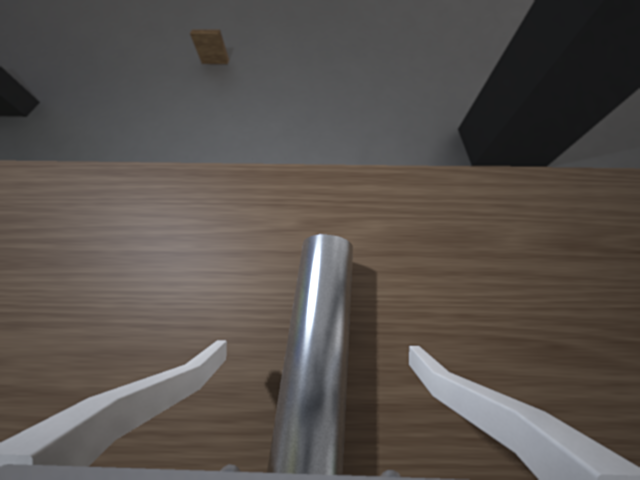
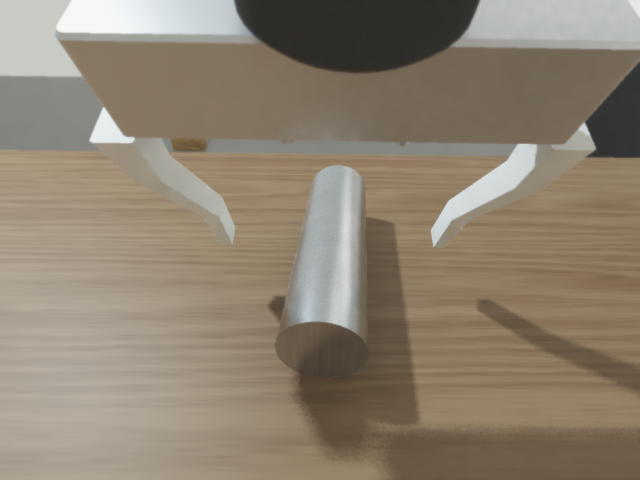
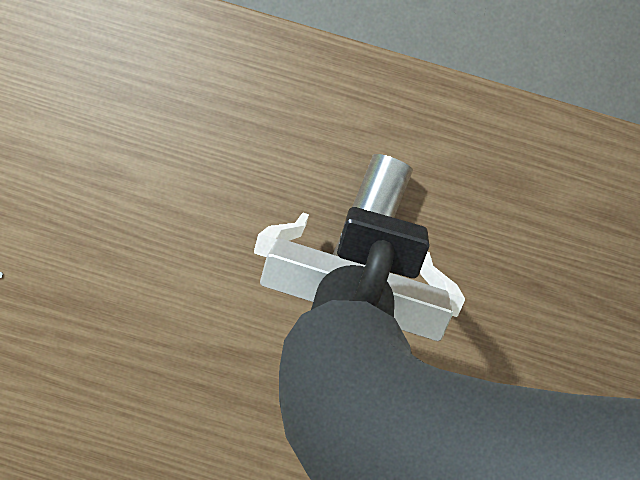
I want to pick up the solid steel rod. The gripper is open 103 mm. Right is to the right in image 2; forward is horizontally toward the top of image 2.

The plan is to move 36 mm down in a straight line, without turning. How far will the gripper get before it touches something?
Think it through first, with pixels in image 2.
Path of the gripper's tip: (333, 236) to (330, 286)
Height above the table: 33 mm to -3 mm
After 32 mm, a finger hits the table at (231, 287).
Answer: About 32 mm
